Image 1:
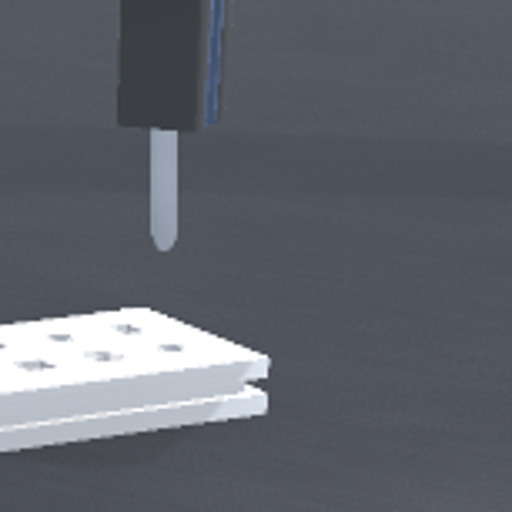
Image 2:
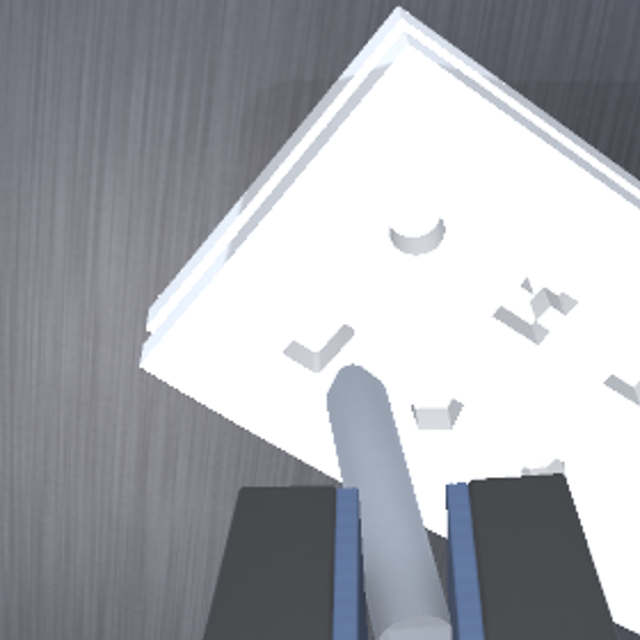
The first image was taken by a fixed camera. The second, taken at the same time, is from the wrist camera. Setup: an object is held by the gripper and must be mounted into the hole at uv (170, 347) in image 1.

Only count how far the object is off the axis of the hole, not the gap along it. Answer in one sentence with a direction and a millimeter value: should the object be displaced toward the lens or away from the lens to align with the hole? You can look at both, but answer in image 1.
It should be displaced 8.0 mm toward the lens.

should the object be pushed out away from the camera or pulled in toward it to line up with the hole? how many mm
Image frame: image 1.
pulled in toward the camera, 8.0 mm

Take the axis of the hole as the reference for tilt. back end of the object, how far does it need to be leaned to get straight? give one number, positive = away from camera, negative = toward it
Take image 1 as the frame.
+4°

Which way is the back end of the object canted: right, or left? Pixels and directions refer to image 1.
It's canted left.

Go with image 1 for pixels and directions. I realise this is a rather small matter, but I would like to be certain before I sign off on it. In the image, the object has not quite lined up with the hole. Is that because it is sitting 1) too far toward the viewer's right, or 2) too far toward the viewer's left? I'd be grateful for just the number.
2
